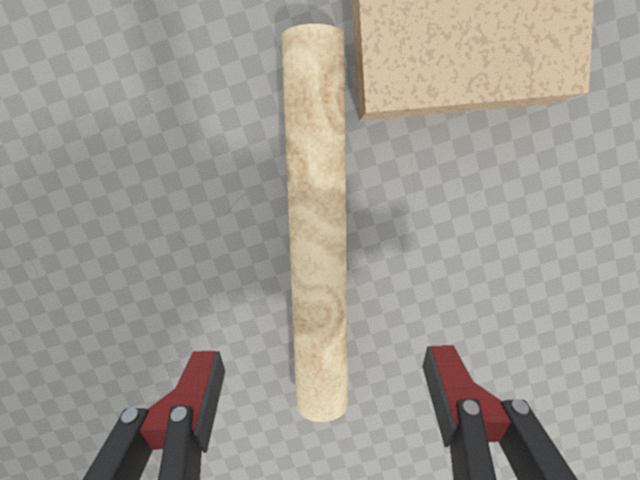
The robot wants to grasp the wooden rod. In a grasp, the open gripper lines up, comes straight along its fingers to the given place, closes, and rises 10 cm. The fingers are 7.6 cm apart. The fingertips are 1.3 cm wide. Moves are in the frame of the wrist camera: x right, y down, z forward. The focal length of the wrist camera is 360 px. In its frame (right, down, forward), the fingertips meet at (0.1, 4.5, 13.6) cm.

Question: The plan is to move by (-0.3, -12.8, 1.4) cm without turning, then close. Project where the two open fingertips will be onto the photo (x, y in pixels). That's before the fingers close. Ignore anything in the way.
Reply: (224, 42) and (406, 38)

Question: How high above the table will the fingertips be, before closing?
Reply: 3.1 cm

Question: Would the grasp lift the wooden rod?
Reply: No
